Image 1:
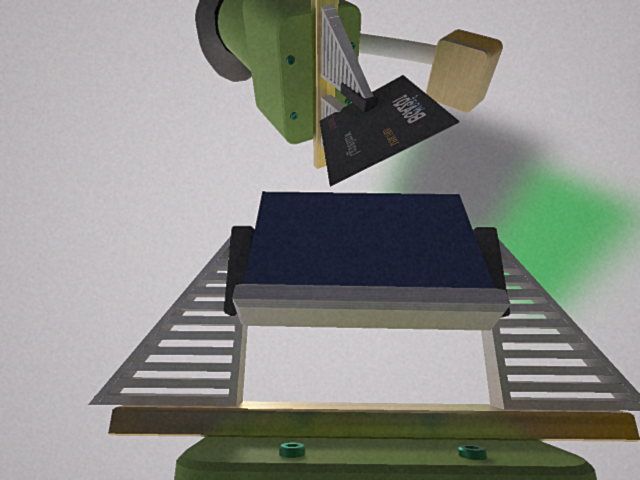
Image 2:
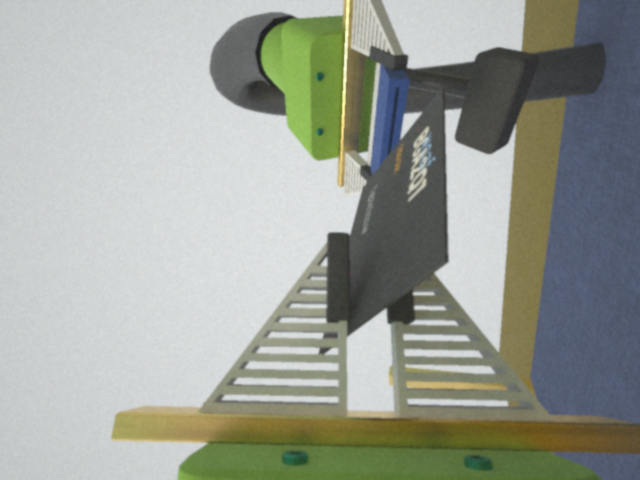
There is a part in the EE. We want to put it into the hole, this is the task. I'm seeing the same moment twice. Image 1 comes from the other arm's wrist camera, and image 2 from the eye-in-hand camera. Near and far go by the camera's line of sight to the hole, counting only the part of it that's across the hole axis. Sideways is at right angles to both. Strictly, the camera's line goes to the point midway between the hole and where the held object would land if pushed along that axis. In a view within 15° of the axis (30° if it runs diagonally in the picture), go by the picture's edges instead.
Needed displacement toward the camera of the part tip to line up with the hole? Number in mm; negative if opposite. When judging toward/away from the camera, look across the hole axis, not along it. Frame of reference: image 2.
-14.4

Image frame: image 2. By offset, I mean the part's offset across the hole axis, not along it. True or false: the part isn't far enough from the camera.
True

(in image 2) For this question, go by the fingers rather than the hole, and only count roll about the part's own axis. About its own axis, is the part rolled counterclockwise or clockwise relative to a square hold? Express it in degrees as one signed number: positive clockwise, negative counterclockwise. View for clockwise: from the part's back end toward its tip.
27.4

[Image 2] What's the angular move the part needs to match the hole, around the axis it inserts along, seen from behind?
27.9 degrees counterclockwise

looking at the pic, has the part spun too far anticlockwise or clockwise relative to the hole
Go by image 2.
clockwise

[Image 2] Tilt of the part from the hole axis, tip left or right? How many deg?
Right, 13.0°

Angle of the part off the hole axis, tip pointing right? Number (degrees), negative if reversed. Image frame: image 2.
13.0
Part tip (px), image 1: (391, 155)
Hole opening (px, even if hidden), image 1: (359, 203)
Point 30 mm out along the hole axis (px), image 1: (355, 150)
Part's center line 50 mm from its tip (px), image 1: (370, 117)
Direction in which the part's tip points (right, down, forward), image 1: [0.05, 0.58, -0.81]
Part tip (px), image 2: (398, 144)
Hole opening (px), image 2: (390, 144)
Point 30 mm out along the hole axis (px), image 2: (399, 174)
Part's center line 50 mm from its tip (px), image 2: (384, 223)
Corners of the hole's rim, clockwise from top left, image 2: (396, 89), (399, 89), (386, 189), (383, 189)
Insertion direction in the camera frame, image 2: [0.02, -0.65, 0.76]
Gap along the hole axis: 30.8 mm
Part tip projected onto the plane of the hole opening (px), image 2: (388, 116)
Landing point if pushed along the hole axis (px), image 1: (402, 210)

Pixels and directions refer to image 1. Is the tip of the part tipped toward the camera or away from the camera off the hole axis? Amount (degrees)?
Toward, 11.2°

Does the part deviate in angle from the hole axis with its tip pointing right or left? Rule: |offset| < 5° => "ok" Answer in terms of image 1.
Right

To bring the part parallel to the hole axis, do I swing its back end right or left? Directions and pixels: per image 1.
Right
